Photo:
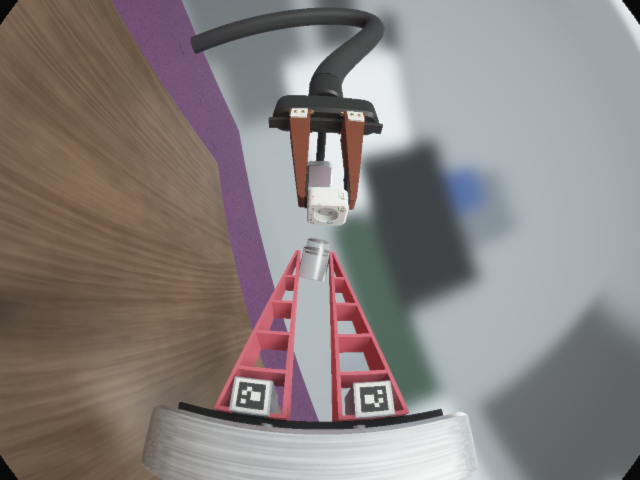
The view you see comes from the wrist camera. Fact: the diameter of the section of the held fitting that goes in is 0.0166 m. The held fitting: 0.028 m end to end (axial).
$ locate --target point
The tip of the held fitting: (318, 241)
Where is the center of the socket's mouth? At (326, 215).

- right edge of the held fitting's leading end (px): (329, 243)
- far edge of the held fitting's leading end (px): (319, 243)
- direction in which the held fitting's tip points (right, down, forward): [0.19, -0.96, 0.19]
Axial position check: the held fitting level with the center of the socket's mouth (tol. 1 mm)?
no
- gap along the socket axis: 2.38 cm
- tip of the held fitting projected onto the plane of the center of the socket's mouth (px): (319, 214)
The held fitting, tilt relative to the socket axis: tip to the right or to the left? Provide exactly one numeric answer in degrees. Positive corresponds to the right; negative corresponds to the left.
9.7
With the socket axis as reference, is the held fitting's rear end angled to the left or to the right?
left
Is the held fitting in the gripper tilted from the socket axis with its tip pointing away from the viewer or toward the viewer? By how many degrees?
18.8° toward
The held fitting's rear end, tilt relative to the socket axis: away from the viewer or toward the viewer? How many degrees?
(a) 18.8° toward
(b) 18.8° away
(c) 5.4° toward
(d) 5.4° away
b
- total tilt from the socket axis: 21.1°
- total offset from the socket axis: 0.52 cm
